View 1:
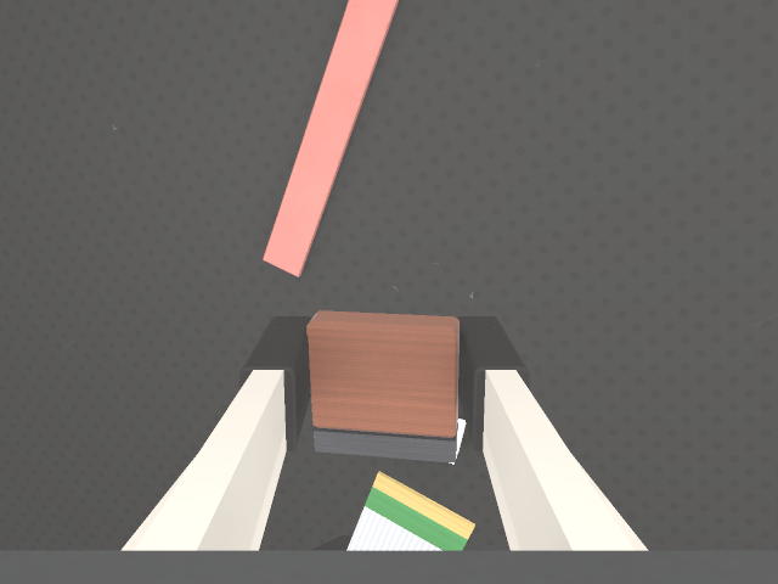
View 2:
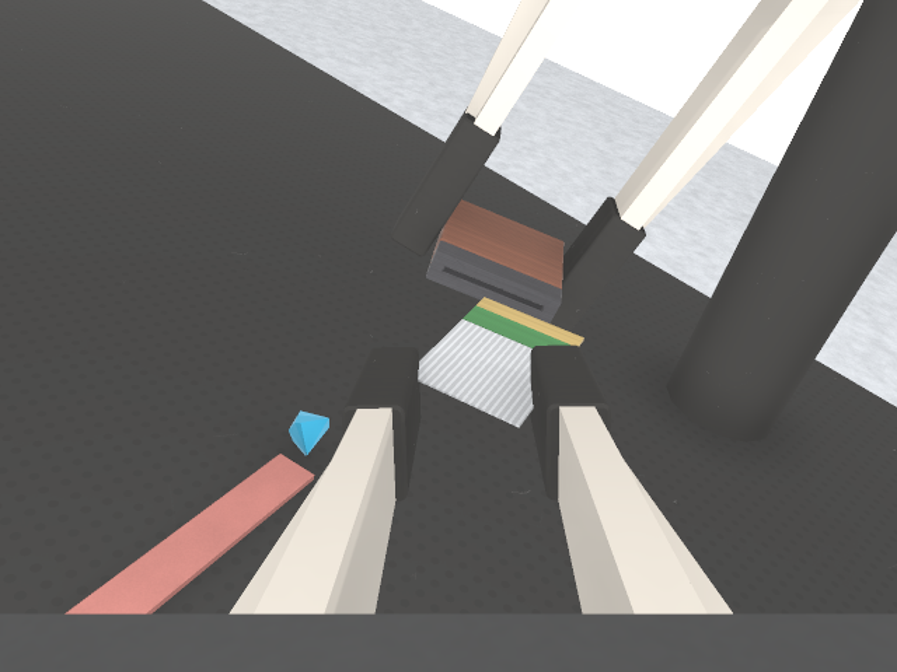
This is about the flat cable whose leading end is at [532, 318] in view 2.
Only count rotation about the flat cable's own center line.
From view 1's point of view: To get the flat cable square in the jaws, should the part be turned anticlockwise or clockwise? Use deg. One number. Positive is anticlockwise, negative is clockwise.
-11
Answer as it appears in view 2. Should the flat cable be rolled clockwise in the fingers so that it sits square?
no
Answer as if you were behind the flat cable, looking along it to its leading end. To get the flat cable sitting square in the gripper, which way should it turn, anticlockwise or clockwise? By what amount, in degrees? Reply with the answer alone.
11° anticlockwise
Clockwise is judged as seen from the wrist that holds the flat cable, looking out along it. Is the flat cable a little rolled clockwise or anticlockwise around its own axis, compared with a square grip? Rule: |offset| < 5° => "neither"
clockwise
